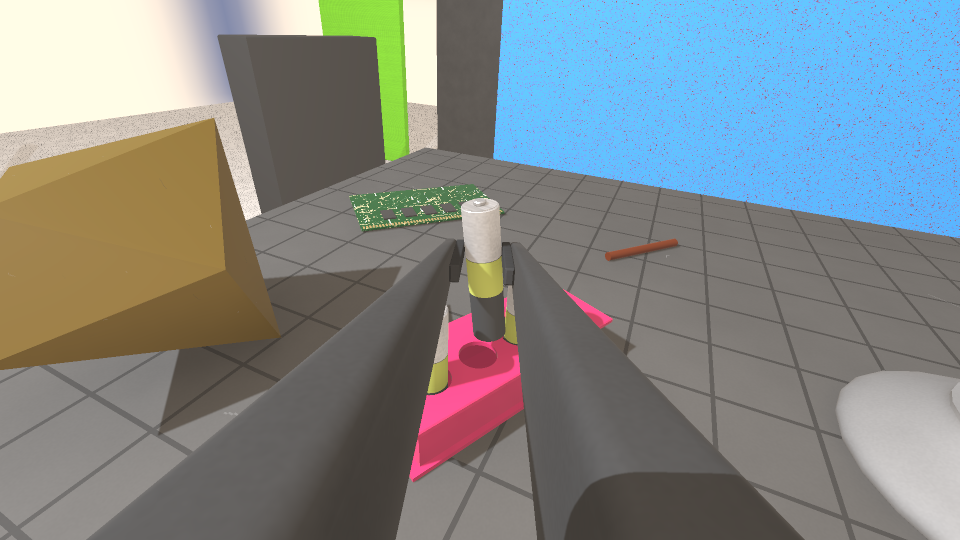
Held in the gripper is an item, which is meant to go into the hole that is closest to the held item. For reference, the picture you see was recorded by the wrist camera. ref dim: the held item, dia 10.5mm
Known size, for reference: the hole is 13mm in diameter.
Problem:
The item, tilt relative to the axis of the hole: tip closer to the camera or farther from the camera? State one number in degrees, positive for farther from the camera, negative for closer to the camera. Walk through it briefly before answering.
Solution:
If it were straight, the item would be seen about 51° from end-on
It's seen about 52° from end-on
Its top leans 52 - 51 = 1° farther from the camera, so its tip points closer to the camera
Answer: -1
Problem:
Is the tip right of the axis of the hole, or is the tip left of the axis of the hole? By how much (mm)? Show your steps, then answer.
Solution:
Tip at [489, 332], hole at [477, 354]
Gap along the axis ≈ 8.0 mm
Pushed straight in, it lands at [488, 350]
Its miss has a component of 9.8 px right
Scale that way ≈ 3.0 px/mm
Offset = 9.8 / 3.0 = 3.3 mm
Answer: Right, 3.3 mm
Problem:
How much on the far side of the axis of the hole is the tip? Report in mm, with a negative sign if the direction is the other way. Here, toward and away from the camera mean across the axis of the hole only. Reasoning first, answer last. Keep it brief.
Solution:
Tip at [489, 332], hole at [477, 354]
Gap along the axis ≈ 8.0 mm
Pushed straight in, it lands at [488, 350]
Its miss has a component of 4.2 px farther from the camera
Scale that way ≈ 2.06 px/mm
Offset = 4.2 / 2.06 = 2.0 mm
Answer: 2.0
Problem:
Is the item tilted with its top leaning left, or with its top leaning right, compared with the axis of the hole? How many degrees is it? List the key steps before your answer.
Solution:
Tip at [489, 332]
30 mm back along its center line: [483, 250]
If it were straight, that would be at [495, 251]
The difference has a component of 12.1 px left
At about 3.47 px/mm, that's 12.1 / 3.47 = 3.5 mm
Its top leans asin(3.5 / 30) = 7° that way, so its tip points right
Answer: Left, 7°
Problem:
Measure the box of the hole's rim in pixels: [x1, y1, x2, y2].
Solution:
[458, 341, 497, 368]
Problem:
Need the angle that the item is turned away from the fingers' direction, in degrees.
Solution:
80°
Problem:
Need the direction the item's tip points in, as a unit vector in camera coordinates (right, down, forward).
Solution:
[0.07, 0.87, 0.49]
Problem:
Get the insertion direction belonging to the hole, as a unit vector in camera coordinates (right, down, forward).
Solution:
[-0.05, 0.86, 0.51]
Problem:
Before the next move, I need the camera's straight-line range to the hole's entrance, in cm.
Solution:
13.7 cm
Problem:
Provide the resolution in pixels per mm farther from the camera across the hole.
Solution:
2.1
